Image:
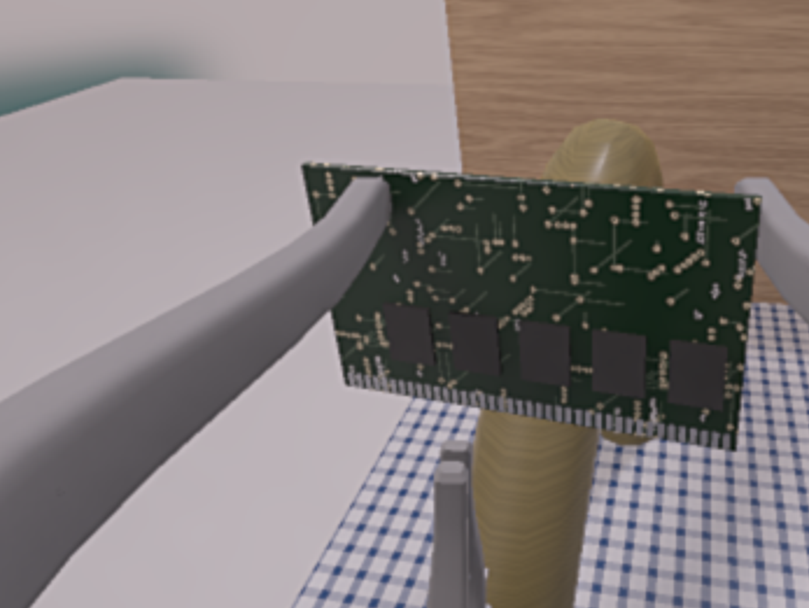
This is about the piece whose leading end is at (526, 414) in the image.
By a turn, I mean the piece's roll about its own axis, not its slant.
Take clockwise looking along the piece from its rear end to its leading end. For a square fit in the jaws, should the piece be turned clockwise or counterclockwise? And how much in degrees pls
Counterclockwise, 16 degrees
